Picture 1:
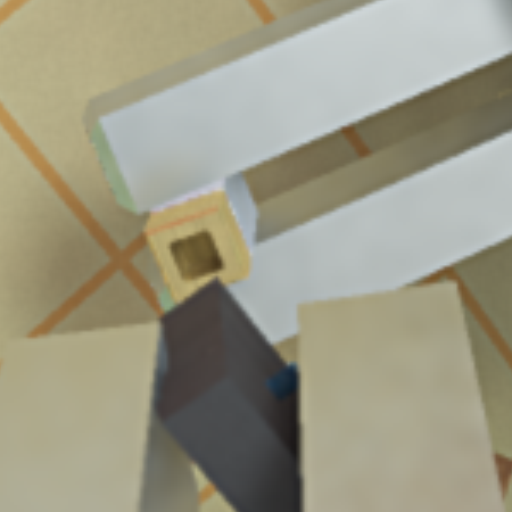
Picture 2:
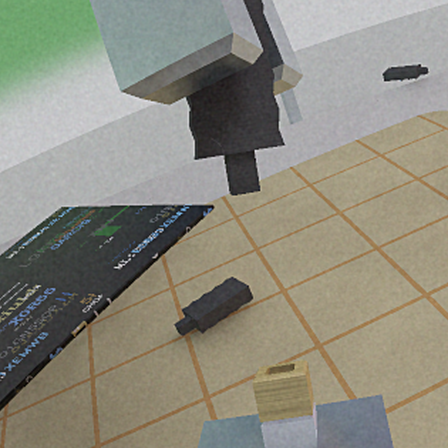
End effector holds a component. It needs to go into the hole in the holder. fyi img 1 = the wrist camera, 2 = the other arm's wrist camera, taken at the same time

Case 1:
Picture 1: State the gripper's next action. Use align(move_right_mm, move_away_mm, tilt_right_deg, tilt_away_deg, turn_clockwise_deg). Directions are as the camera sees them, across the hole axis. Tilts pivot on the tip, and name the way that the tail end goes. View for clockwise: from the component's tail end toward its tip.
align(-4.5, 3.1, -4, 5, 16)
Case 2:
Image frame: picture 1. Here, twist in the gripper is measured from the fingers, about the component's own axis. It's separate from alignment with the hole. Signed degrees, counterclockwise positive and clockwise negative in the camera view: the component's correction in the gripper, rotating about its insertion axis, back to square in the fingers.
-28°
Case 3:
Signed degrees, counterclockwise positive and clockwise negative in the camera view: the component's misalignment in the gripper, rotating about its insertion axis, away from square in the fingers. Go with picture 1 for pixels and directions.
28°
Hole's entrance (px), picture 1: (196,256)
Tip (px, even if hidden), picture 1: (232,334)
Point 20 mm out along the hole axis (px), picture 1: (179,327)
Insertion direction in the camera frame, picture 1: [0.05, -0.17, 0.98]
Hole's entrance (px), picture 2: (280,369)
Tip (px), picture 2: (245,192)
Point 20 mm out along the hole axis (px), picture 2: (256,240)
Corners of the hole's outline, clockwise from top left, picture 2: (267,367), (295,363), (293,370), (264,375)
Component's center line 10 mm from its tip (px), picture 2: (234,122)
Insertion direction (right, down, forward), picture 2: [0.17, 0.98, 0.12]
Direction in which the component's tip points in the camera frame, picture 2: [0.15, 0.96, 0.22]
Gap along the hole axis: 27 mm
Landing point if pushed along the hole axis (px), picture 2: (279,378)
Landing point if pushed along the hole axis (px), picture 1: (246,235)
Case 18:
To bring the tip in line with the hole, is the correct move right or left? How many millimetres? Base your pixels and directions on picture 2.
0 mm
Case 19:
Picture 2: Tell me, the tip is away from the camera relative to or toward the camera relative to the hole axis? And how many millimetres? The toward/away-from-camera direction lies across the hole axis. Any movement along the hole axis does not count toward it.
5 mm toward
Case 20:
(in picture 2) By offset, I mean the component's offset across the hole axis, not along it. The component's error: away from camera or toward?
Toward the camera.
